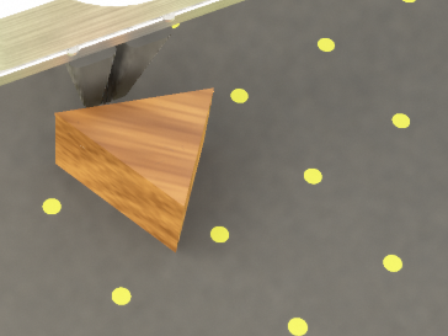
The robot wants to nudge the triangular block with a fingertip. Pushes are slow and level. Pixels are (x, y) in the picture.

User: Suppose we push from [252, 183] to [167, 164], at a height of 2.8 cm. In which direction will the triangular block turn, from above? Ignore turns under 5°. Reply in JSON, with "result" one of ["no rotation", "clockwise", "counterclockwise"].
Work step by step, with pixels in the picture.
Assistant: In the picture, it goes mostly left.
The center of mass is at [147, 160]. Projected to the push's height, it's at [149, 141].
The push's line passes below the center of mass.
Pushing left, below the center of mass, turns it clockwise.
Answer: {"result": "clockwise"}
